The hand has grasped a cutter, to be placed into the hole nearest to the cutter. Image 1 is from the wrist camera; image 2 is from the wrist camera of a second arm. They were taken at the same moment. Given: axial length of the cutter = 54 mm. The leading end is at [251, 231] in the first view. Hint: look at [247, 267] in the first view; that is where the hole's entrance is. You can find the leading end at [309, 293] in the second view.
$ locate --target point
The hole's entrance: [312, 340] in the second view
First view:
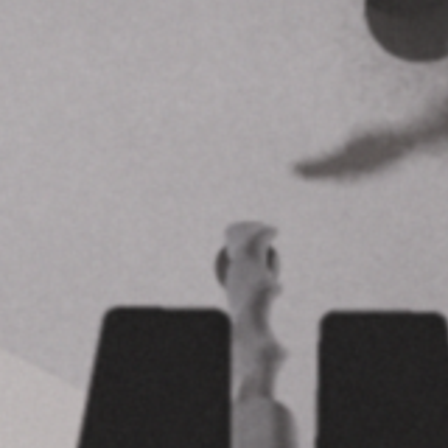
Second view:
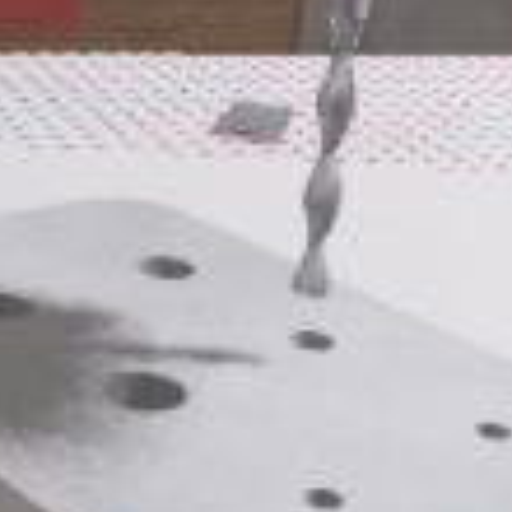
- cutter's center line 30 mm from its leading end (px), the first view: [262, 426]
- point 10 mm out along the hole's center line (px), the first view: [250, 320]
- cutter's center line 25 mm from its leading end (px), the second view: [340, 66]
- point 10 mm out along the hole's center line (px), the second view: [324, 259]
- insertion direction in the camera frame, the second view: [-0.09, 0.92, 0.37]
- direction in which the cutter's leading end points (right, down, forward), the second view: [-0.09, 0.92, 0.37]
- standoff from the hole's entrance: 8 mm
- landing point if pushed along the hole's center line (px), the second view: [299, 361]
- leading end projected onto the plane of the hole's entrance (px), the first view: [249, 192]
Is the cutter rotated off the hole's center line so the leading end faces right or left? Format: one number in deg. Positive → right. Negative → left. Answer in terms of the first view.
0
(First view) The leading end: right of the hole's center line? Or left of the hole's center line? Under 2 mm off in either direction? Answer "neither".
neither
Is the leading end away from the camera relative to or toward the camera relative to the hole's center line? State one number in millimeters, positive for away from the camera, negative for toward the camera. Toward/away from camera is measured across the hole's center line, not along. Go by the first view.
-6
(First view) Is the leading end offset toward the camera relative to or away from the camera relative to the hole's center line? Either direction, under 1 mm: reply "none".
toward
